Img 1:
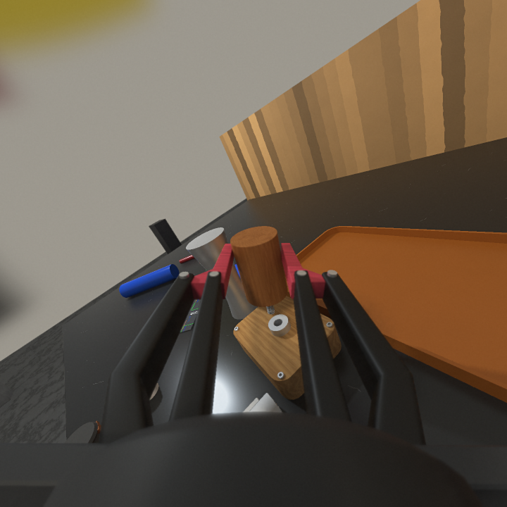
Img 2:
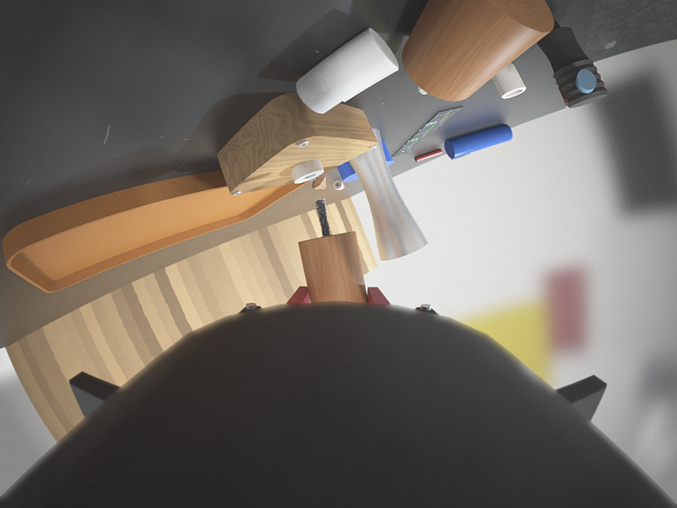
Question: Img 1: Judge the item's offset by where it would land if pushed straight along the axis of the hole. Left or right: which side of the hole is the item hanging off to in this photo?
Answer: left
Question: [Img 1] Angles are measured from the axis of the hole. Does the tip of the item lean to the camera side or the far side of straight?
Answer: It leans to the far side, by 5°.
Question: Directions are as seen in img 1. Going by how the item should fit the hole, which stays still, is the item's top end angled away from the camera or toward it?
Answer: The top end is angled 5 degrees toward the camera.
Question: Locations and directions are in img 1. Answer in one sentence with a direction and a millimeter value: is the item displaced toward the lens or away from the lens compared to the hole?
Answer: It is displaced 1.8 mm toward the lens.
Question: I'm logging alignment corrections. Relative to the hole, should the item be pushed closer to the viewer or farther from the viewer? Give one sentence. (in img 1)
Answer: It should be pushed farther from the viewer.
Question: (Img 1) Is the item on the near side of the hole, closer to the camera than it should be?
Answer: Yes
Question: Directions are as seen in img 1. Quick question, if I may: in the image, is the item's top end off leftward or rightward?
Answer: It is off 10° rightward.
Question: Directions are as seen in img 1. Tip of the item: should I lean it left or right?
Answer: Right.
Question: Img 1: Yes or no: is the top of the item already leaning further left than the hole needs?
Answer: no
